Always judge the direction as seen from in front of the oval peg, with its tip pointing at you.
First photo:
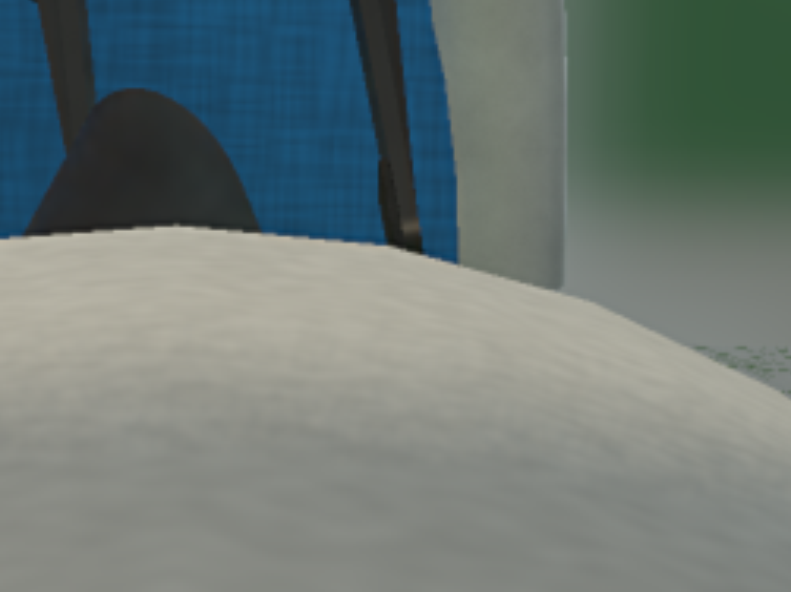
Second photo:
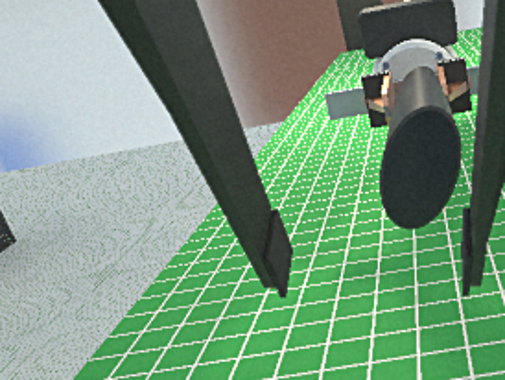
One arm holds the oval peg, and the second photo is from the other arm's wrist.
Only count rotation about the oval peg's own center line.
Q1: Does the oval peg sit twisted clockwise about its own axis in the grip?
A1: Yes
